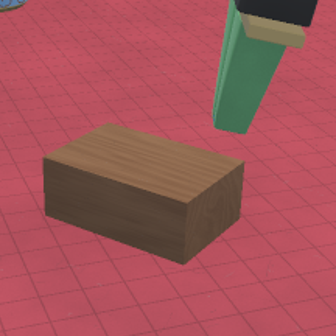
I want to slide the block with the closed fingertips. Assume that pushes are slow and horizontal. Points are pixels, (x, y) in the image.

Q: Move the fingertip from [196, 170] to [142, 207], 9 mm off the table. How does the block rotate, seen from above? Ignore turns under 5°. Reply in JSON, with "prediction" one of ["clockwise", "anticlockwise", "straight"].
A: {"prediction": "clockwise"}
